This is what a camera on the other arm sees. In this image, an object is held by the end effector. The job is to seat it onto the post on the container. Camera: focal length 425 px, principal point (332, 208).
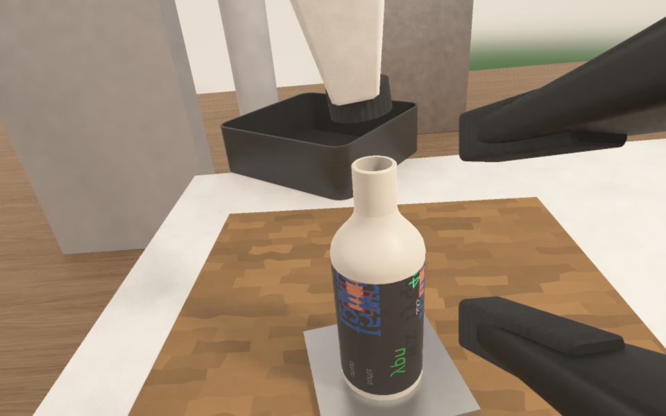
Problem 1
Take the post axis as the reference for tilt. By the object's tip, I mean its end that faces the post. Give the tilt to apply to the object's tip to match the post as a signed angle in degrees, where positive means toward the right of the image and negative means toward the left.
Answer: -7°
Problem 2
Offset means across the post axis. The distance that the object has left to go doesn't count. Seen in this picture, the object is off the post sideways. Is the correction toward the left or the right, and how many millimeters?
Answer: Toward the right, 4.2 mm
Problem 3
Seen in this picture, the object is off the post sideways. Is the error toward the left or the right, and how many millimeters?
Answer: Toward the left, 4.2 mm
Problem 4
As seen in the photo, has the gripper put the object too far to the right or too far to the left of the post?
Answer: It has put it too far to the left.
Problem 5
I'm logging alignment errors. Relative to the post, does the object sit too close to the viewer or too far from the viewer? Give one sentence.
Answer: It sits too far from the viewer.
